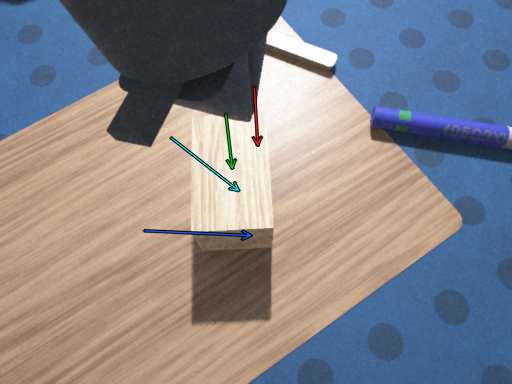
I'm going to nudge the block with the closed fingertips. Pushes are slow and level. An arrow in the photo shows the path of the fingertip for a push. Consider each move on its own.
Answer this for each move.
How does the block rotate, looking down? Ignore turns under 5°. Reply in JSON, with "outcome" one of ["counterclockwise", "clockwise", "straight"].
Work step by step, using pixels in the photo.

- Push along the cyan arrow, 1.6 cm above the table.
Center of mass: [233, 183]
Path: [171, 138] to [238, 190]
Looking along the push, its line passes 0.1 cm left of the center of mass.
The fingertip meets that side 43° from head-on, so it slides along it, and the force ends up left of the center of mass.
That turns it clockwise.
Answer: {"outcome": "clockwise"}

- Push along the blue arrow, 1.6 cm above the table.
Center of mass: [233, 183]
Path: [144, 230] to [250, 235]
Looking along the push, its line passes 3.4 cm right of the center of mass.
Pushing on the right turns it counterclockwise.
Answer: {"outcome": "counterclockwise"}
